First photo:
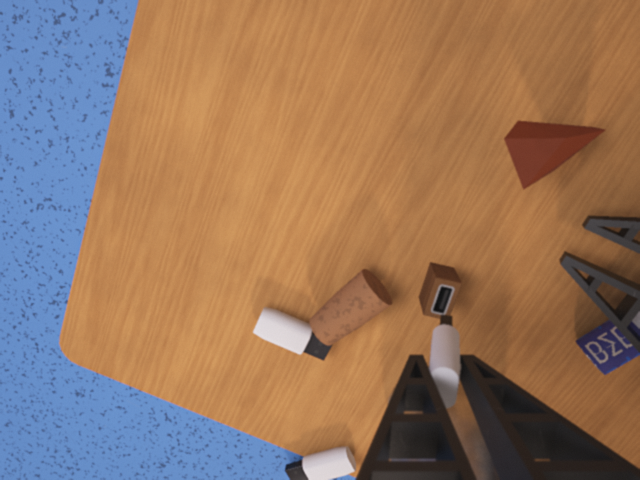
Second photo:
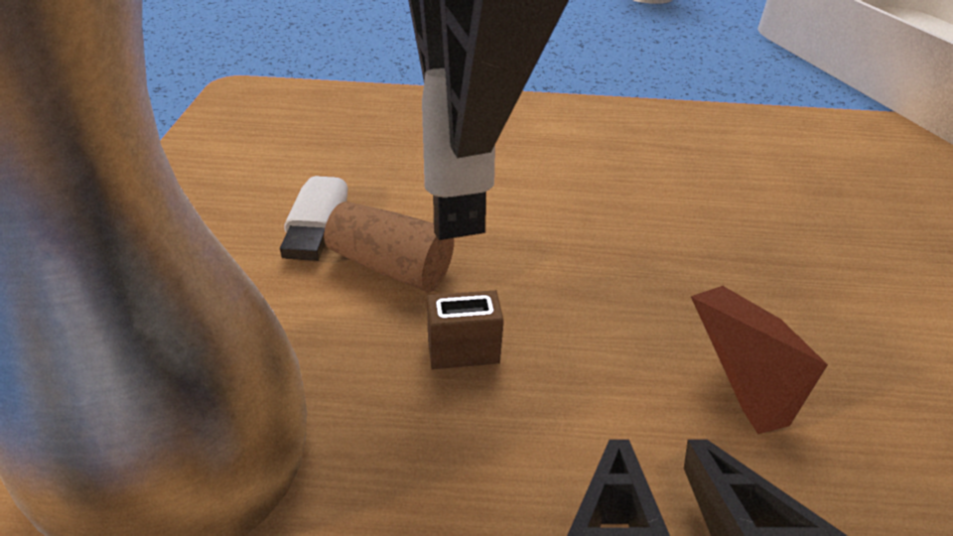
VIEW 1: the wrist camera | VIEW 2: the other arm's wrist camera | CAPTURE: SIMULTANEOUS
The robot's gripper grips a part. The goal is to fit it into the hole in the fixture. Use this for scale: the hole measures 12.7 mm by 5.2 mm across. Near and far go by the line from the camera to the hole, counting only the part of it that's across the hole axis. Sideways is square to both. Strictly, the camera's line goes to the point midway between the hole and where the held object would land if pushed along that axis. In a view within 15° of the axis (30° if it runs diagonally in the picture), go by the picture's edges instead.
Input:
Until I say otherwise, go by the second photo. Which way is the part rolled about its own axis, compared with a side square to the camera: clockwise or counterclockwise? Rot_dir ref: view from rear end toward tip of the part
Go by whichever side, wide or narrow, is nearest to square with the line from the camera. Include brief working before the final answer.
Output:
Across its tip, its midline runs from (436, 237) to (482, 229)
Square to the camera, that would run from (435, 233) to (484, 233)
So it's rolled about 19° counterclockwise
So: counterclockwise

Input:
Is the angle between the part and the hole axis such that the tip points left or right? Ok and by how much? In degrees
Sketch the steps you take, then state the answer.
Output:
Tip at (459, 233)
10 mm back along its center line: (459, 195)
If it were straight, that would be at (460, 199)
The difference has a component of 1.0 px left
At about 4.28 px/mm, that's 1.0 / 4.28 = 0.2 mm
Its rear end leans asin(0.2 / 10) = 1° that way, so its tip points right
So: right, 1 degree

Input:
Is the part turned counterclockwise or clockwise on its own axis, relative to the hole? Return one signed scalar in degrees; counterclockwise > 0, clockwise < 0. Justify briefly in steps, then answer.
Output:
Across its tip, its midline runs from (436, 237) to (482, 229)
Matched to the hole, that would run from (435, 234) to (484, 232)
So it's rolled about 12° counterclockwise
So: 12

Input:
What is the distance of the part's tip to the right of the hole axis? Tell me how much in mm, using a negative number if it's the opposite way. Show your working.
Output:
Tip at (459, 233), hole at (464, 306)
Gap along the axis ≈ 22.5 mm
Pushed straight in, it lands at (458, 300)
Its miss has a component of 6.5 px left
Scale that way ≈ 3.79 px/mm
Offset = 6.5 / 3.79 = 1.7 mm
So: -1.7

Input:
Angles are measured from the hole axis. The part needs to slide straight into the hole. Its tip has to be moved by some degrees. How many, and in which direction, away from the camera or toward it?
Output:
11 degrees, away from the camera.

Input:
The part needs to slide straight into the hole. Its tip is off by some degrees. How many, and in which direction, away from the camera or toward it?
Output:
11 degrees, toward the camera.

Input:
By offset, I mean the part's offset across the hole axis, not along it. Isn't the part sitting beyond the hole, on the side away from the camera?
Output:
Yes

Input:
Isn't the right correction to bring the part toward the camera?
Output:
Yes
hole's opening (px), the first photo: (442, 299)
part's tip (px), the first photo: (445, 328)
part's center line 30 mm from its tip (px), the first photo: (443, 372)
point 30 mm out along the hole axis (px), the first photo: (456, 337)
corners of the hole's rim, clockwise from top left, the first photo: (441, 285), (452, 288), (443, 313), (432, 311)
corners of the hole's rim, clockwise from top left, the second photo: (439, 301), (487, 297), (490, 311), (441, 315)
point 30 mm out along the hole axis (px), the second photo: (467, 213)
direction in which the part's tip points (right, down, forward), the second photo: [-0.01, 0.87, 0.50]
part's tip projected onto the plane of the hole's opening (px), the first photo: (436, 301)

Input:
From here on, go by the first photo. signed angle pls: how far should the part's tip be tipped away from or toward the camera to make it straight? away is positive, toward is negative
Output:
-7°

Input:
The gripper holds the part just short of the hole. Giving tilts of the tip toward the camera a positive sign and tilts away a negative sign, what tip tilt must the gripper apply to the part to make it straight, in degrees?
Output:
+7°
